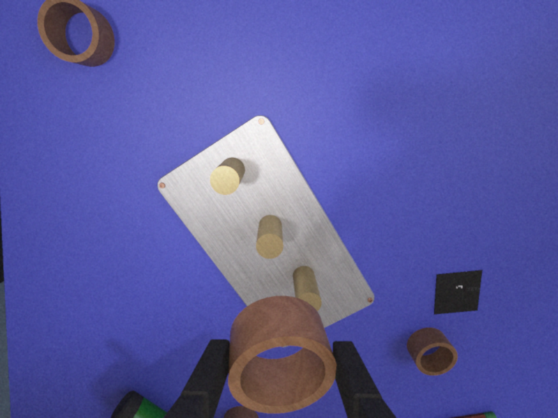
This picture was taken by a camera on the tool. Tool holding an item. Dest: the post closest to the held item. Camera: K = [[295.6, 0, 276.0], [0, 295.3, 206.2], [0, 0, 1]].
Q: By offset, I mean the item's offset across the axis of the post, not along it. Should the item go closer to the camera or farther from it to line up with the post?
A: Farther
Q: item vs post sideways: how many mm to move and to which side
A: 3.9 mm, left
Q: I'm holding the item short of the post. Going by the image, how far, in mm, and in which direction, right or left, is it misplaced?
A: 3.9 mm, right
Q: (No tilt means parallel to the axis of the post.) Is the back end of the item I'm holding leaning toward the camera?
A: No.
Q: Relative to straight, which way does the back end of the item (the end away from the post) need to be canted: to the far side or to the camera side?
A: Camera side
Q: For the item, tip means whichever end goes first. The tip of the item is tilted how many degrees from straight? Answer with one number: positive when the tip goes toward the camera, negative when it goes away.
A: +5°
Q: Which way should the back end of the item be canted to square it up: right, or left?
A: It should be canted left.
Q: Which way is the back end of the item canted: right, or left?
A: It's canted right.
